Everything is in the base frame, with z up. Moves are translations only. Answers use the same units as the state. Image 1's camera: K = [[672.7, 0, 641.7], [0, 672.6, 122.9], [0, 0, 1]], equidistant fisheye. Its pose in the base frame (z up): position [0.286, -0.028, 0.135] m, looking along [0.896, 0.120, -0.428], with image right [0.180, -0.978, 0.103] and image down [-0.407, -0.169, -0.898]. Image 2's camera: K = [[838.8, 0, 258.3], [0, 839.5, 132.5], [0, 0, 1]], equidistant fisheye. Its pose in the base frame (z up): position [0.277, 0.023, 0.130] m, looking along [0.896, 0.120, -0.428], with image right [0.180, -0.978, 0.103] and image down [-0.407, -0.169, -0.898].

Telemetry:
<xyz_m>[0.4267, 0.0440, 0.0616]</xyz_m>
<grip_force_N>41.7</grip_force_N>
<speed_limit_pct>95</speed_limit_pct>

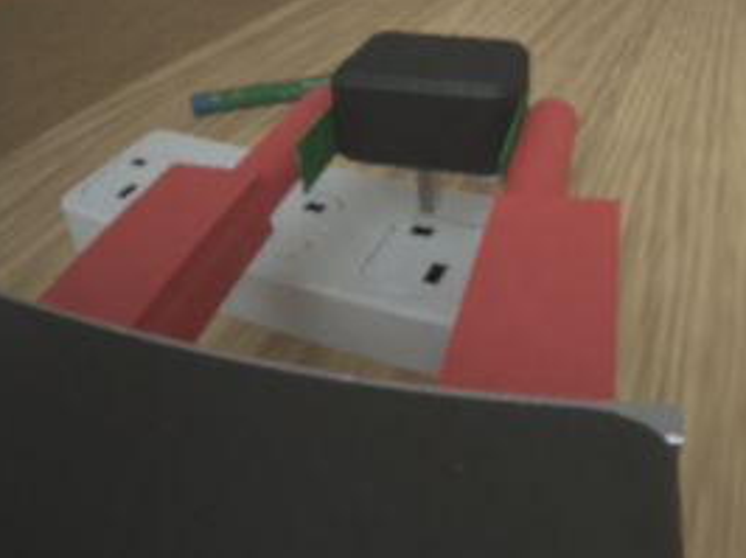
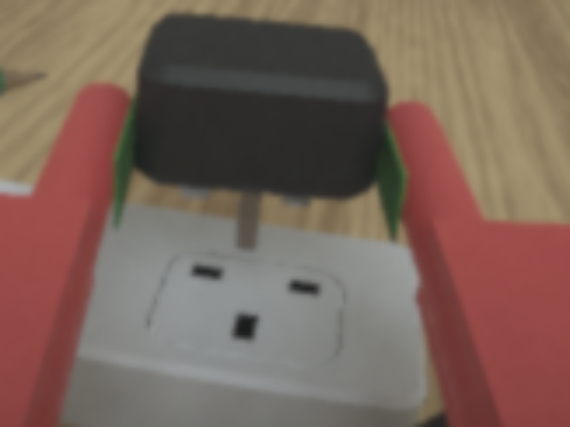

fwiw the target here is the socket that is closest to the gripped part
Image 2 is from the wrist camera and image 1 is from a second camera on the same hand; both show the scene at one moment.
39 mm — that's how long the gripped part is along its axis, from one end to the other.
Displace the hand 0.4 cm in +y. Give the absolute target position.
[0.4267, 0.0480, 0.0616]
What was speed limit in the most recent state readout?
95%
